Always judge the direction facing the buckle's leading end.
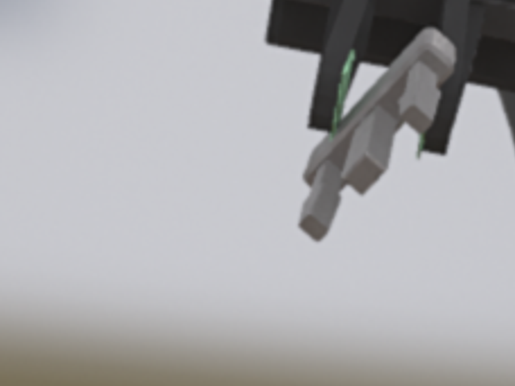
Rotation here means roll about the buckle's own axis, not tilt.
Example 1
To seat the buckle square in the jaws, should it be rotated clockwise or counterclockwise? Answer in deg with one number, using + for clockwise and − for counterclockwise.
-30.7
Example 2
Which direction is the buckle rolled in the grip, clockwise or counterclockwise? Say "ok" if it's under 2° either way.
Clockwise
